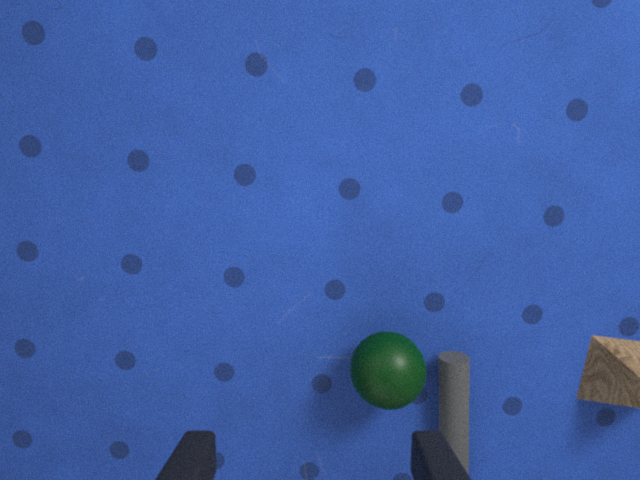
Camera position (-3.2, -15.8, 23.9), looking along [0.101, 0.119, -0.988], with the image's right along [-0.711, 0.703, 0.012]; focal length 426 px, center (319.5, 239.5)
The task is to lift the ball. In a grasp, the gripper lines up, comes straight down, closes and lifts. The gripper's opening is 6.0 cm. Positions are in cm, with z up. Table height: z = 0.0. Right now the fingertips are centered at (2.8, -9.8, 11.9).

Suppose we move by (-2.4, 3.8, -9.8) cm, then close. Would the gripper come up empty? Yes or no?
No
